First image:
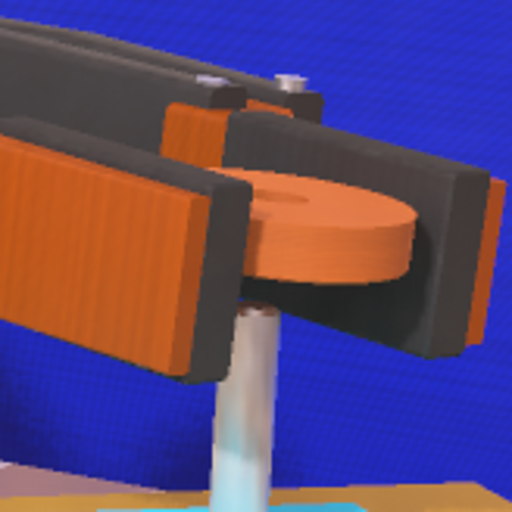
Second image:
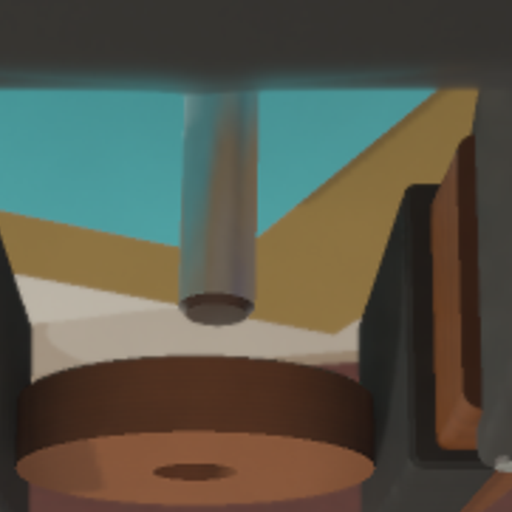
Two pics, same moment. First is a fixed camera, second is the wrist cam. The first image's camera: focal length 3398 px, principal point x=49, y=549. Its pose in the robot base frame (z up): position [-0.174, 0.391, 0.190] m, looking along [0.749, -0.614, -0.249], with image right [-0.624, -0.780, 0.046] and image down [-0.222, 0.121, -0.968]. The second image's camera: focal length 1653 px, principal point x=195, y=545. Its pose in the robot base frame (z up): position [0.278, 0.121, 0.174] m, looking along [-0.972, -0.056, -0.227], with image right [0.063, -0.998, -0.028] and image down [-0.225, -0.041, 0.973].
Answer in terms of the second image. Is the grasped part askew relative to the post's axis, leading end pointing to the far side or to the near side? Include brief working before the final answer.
If it were straight, the grasped part would be seen about 72° from end-on
It's seen about 76° from end-on
Its back end leans 76 - 72 = 4° to the far side, so its leading end points to the near side
So: near side

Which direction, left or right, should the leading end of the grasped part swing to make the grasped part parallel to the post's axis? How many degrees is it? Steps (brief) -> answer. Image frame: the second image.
Leading end at x=195, y=402
10 mm back along its center line: x=195, y=504
If it were straight, that would be at x=192, y=502
The difference has a component of 2.9 px right
At about 10.52 px/mm, that's 2.9 / 10.52 = 0.3 mm
Its back end leans asin(0.3 / 10) = 2° that way, so its leading end points left
So: right, 2 degrees

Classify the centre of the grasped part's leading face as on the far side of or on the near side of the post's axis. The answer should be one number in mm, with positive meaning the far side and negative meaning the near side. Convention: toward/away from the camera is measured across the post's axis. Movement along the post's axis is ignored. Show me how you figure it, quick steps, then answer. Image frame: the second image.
The second image: leading end at x=195, y=402, post at x=216, y=315
The first image: leading end at x=268, y=251, post at x=251, y=305
Let g be the gap along the axis, d the offset away from the second image's camera, and s the offset to the right in the second image
s ≈ -1.8 mm
In the second image it looks 8.4 mm out along the axis: 0.93 g + 0.36 d = 8.4
In the first image it looks 1.7 mm across the axis (right is positive): 0.72 d + 0.69 s = 1.7
Solving: g = 7.5 mm, d = 4.1 mm
So: 4.1

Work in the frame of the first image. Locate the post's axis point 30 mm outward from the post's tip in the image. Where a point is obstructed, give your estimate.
x=266, y=61

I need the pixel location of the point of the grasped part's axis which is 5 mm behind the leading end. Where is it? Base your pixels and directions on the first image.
x=273, y=211

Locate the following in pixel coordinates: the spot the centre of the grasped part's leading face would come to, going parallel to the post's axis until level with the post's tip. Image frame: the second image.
x=197, y=329

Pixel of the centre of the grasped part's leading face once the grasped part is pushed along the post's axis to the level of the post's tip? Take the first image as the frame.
x=264, y=311
